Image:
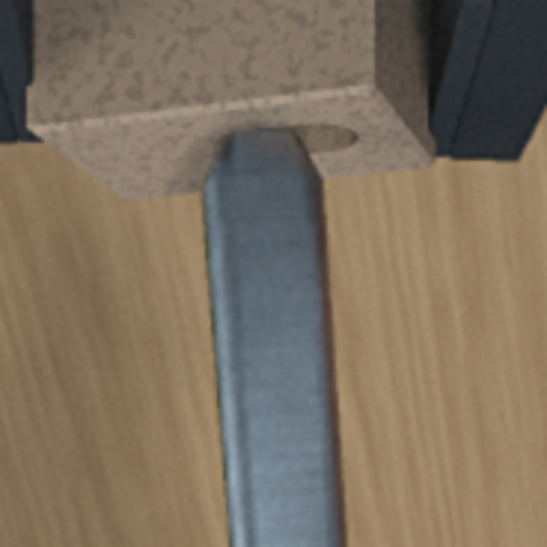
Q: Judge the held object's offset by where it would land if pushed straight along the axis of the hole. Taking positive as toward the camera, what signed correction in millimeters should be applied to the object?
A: -4 mm

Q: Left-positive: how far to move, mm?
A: -2 mm

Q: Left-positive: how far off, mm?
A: 2 mm

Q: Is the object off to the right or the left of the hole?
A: It's off to the left.

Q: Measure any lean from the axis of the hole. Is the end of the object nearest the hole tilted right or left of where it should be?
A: left

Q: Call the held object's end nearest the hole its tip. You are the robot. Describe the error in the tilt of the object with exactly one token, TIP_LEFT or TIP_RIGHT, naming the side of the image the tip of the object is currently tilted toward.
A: TIP_LEFT

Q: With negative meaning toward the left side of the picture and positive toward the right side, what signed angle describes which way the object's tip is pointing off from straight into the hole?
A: -4°

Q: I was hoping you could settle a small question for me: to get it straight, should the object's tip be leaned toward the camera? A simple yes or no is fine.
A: No

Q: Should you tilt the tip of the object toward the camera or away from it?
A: away

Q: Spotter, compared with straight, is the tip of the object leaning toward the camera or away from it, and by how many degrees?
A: Toward the camera, 11°
